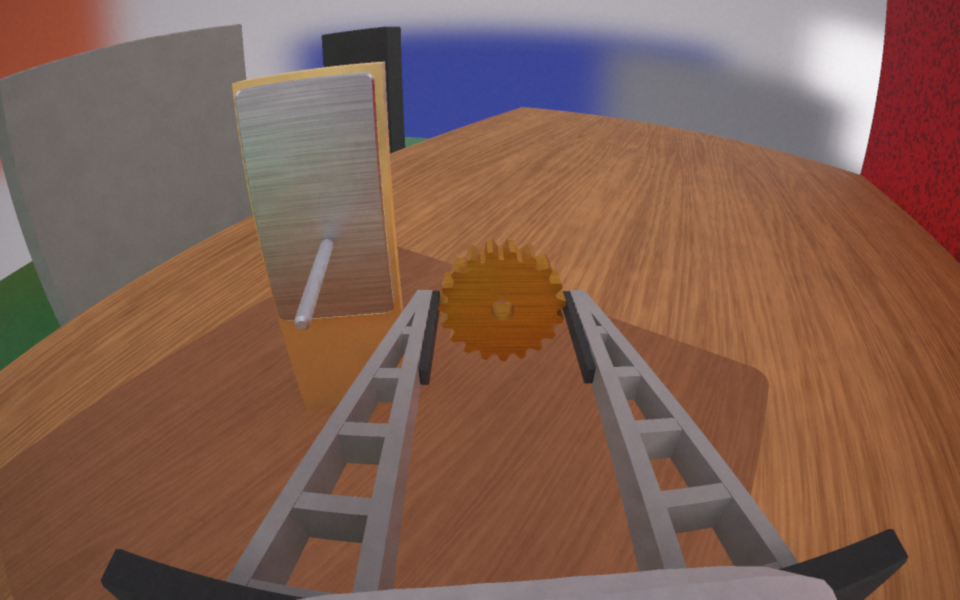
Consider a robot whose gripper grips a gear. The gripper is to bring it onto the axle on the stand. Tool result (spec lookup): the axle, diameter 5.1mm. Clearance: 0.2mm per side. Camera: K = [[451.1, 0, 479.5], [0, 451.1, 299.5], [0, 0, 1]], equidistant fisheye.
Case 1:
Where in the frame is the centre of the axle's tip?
(301, 325)
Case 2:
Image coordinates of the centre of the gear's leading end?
(501, 293)
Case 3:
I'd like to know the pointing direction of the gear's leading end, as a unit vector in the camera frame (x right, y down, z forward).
[0.00, -0.50, 0.87]
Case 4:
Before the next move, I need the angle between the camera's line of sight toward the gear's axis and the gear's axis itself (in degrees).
29.0 degrees
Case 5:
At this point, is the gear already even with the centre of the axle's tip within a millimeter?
No
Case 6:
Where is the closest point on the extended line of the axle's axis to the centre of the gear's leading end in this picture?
(292, 356)
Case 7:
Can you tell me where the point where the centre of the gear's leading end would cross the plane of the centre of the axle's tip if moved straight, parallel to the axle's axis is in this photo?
(490, 266)
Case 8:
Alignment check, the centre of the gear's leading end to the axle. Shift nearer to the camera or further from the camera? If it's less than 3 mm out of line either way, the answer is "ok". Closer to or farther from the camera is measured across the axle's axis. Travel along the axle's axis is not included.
Further
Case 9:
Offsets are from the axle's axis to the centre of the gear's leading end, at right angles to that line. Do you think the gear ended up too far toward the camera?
Yes
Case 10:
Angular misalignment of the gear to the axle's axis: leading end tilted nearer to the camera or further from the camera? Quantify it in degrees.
Further, 1.4 degrees
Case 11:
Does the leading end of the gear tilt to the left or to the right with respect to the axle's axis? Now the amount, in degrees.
Right, 9.0 degrees
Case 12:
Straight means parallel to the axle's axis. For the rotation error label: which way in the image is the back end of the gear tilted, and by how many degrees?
Left, 9.0°
